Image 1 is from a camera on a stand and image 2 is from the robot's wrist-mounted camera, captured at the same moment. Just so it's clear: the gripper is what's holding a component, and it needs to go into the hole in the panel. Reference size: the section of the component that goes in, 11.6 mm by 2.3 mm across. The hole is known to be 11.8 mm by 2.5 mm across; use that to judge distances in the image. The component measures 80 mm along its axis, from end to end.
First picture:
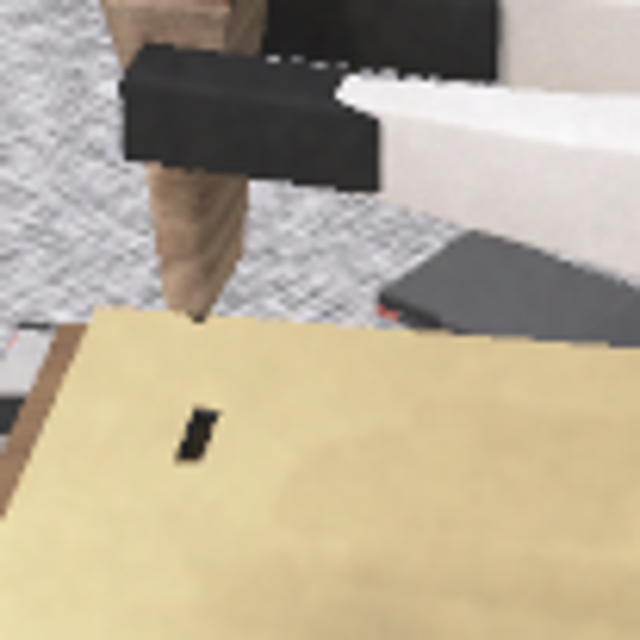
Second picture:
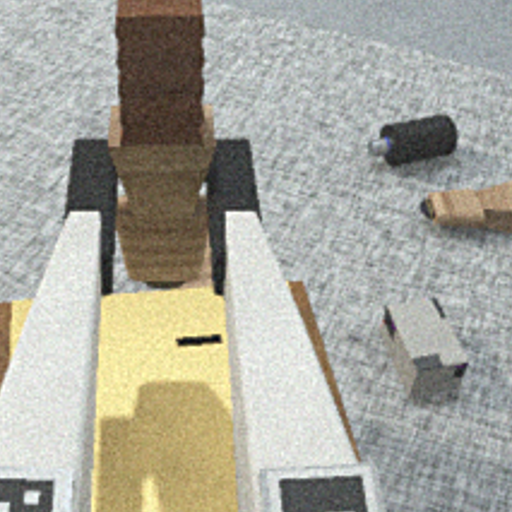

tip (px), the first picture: (206, 311)
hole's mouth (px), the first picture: (197, 435)
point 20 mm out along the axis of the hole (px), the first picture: (192, 308)
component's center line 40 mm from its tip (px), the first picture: (194, 36)
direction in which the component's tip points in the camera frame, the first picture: [0.02, 0.89, 0.46]
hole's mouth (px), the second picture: (199, 340)
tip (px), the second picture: (164, 287)
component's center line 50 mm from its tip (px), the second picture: (161, 124)
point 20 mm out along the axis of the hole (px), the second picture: (201, 290)
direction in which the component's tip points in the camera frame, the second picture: [0.02, 0.83, 0.56]
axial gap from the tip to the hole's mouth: 26.4 mm
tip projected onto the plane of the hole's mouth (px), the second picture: (163, 355)
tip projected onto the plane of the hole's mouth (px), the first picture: (213, 482)
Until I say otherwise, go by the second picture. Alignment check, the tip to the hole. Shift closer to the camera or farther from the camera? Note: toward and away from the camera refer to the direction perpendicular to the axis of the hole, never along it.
farther
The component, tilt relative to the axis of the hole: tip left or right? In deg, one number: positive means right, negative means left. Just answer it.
1
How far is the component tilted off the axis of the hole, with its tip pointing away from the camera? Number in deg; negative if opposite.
0
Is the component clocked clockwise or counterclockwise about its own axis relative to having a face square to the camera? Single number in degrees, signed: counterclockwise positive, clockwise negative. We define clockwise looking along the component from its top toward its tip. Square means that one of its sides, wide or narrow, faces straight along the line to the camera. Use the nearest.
0
